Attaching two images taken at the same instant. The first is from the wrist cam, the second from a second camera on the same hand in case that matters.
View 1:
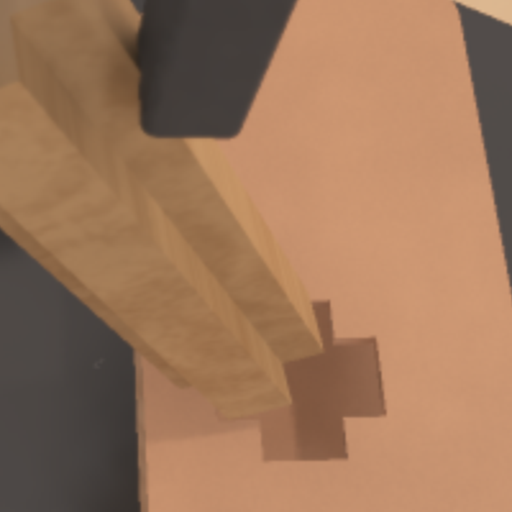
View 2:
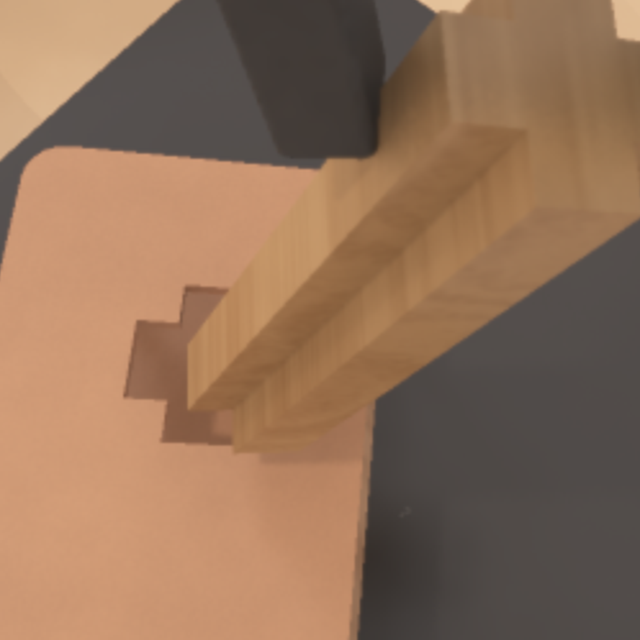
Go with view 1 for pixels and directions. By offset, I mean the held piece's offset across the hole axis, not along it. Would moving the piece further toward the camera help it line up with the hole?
Yes
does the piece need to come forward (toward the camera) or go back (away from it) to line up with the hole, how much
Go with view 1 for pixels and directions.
forward, 1.9 mm
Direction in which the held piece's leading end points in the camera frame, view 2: [-0.45, 0.36, 0.82]
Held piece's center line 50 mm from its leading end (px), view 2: (363, 283)
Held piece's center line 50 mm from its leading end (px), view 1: (149, 227)
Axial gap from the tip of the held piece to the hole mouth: 8.2 mm
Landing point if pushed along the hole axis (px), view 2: (265, 391)
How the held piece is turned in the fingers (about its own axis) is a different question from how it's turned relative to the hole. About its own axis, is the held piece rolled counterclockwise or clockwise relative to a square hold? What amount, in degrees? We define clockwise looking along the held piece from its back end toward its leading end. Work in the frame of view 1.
Counterclockwise, 8 deg
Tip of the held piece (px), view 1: (243, 341)
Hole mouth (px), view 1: (297, 378)
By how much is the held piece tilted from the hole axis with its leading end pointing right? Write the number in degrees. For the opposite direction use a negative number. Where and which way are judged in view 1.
16
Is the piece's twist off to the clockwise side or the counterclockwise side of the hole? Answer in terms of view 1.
counterclockwise
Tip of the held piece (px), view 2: (264, 378)
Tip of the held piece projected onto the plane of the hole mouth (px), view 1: (242, 356)
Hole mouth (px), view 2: (214, 363)
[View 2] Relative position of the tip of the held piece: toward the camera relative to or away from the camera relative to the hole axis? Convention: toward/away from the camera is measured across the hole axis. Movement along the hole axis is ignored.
Toward
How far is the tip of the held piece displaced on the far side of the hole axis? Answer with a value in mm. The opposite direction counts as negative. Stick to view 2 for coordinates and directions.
-6.4
